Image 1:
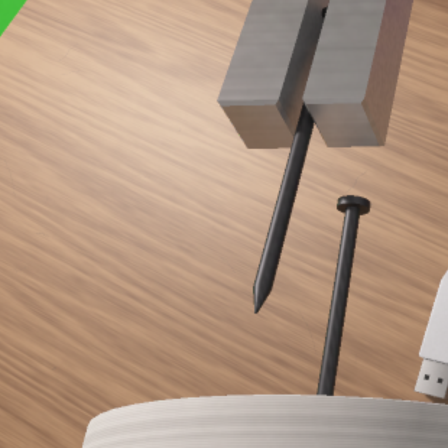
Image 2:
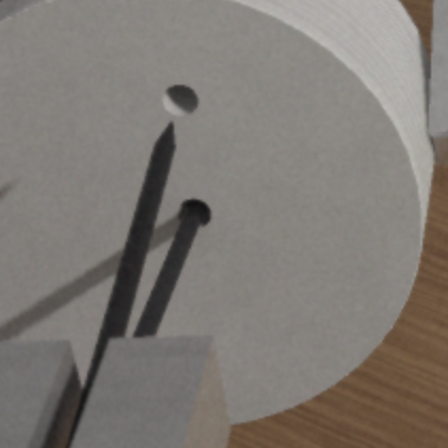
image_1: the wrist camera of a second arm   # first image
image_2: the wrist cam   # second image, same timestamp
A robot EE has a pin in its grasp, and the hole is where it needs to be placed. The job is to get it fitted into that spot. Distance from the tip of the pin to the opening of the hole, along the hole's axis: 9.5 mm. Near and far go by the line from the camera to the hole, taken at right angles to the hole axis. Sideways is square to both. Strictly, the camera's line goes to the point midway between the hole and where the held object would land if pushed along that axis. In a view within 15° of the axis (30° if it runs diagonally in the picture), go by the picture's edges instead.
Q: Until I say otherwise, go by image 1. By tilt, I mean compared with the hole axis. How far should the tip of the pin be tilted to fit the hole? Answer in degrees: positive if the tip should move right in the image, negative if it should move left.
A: +2.9°

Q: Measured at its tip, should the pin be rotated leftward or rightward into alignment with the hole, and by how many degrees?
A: Rightward, 2.9°

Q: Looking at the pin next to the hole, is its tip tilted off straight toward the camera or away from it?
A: Its tip is tilted off toward the camera.

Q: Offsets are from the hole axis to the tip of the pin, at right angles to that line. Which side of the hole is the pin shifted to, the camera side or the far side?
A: The camera side, 2.6 mm.

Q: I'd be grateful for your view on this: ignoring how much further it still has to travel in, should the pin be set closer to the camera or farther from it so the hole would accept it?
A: farther

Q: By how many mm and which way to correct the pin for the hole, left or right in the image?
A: 3.6 mm right

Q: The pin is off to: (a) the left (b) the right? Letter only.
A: a
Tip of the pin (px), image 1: (255, 313)
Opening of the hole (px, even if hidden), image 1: (275, 420)
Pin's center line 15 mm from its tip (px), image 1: (288, 190)
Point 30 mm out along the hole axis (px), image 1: (323, 143)
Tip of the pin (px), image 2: (171, 122)
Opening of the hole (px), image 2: (180, 100)
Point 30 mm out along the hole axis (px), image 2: (66, 332)
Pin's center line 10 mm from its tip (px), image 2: (145, 216)
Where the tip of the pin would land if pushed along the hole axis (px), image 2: (200, 64)
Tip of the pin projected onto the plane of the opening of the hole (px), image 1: (236, 413)
